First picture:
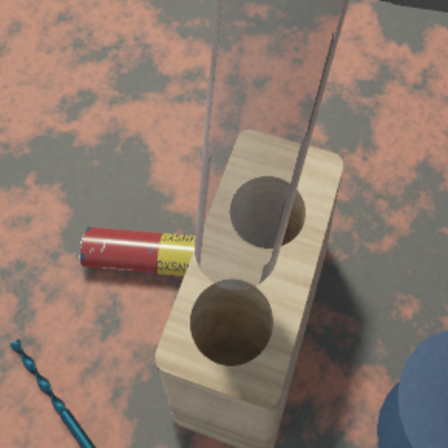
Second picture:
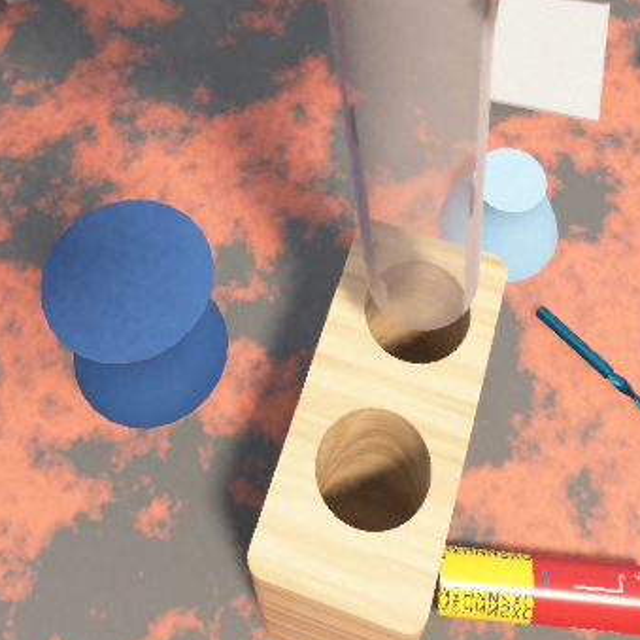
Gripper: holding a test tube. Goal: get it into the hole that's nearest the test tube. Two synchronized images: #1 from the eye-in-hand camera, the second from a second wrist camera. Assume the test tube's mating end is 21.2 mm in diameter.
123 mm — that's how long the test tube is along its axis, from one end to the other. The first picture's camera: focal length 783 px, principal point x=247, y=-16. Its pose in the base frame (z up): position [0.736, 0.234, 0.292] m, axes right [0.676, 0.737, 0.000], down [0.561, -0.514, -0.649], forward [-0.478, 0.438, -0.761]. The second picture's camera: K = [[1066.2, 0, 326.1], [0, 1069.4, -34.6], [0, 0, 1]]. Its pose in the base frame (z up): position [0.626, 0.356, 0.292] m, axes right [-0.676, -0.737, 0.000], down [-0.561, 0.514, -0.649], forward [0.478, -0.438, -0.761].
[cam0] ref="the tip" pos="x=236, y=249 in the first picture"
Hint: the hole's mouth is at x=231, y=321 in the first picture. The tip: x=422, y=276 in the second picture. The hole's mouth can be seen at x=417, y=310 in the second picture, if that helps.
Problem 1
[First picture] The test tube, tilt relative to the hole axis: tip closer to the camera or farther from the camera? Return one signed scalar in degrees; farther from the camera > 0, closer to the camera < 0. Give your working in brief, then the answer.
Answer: Tip at x=236, y=249
50 mm back along its center line: x=255, y=145
If it were straight, that would be at x=233, y=153
The difference has a component of 7.3 px farther from the camera
At about 4.41 px/mm, that's 7.3 / 4.41 = 1.7 mm
Its tail end leans asin(1.7 / 50) = 2° that way, so its tip points closer to the camera
=> -2

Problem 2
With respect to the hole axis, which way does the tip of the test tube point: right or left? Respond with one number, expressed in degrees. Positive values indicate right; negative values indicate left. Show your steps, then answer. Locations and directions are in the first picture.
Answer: Tip at x=236, y=249
50 mm back along its center line: x=255, y=145
If it were straight, that would be at x=233, y=153
The difference has a component of 21.9 px right
At about 4.91 px/mm, that's 21.9 / 4.91 = 4.5 mm
Its tail end leans asin(4.5 / 50) = 5° that way, so its tip points left
=> -5

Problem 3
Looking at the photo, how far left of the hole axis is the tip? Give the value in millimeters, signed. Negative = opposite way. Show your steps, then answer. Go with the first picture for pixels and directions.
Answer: Tip at x=236, y=249, hole at x=231, y=321
Gap along the axis ≈ 32.9 mm
Pushed straight in, it lands at x=237, y=295
Its miss has a component of 6.8 px right
Scale that way ≈ 3.57 px/mm
Offset = 6.8 / 3.57 = 1.9 mm
=> -1.9

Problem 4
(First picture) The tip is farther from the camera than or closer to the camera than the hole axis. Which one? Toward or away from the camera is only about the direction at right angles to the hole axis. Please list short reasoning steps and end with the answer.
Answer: The first picture: tip at x=236, y=249, hole at x=231, y=321
The second picture: tip at x=422, y=276, hole at x=417, y=310
Let g be the gap along the axis, d the offset away from the first picture's camera, and s the offset to the right in the first picture
s ≈ 1.9 mm
In the first picture it looks 16.4 mm out along the axis: 0.3 g + 0.96 d - 0.01 s = 16.4
In the second picture it looks 6.2 mm out along the axis: 0.39 g - 0.89 d - 0.23 s = 6.2
Solving: g = 32.7 mm, d = 6.9 mm
=> farther
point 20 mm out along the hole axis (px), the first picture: x=230, y=296
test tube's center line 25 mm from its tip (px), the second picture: x=420, y=220
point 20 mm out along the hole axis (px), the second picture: x=424, y=270
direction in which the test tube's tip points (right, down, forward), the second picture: [0.09, 0.62, 0.78]
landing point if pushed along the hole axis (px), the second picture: x=412, y=342
